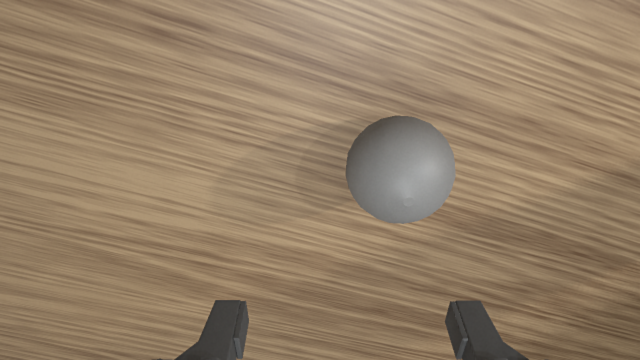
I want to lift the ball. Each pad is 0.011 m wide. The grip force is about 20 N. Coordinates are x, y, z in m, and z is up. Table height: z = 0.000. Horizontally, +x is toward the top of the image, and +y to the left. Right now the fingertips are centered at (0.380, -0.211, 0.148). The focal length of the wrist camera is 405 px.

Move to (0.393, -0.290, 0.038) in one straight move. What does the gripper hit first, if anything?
The ball

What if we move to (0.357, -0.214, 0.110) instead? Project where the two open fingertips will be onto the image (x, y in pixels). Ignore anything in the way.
(269, 275) and (422, 276)

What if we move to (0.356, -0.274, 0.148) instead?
(410, 350) and (593, 350)

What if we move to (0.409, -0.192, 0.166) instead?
(164, 298) and (415, 298)

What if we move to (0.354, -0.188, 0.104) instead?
(220, 272) and (368, 272)
